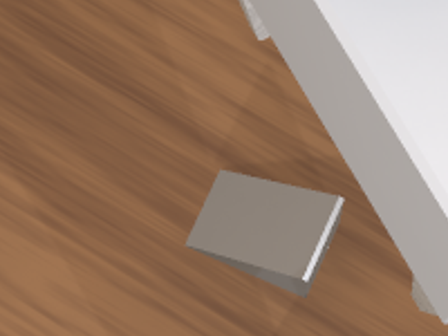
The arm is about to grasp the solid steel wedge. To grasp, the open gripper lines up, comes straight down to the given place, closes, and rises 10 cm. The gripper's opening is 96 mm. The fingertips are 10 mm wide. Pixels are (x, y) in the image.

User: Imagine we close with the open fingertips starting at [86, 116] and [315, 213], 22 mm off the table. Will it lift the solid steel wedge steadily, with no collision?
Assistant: No.
